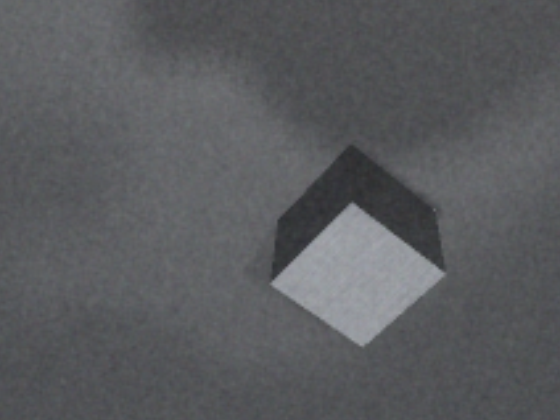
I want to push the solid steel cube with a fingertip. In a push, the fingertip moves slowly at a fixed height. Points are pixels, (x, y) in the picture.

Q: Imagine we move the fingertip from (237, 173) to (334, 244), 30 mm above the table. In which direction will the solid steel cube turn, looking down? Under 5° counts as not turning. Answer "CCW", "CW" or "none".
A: none

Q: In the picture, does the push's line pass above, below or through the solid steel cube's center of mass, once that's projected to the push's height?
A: Through it

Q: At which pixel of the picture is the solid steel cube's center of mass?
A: (356, 245)
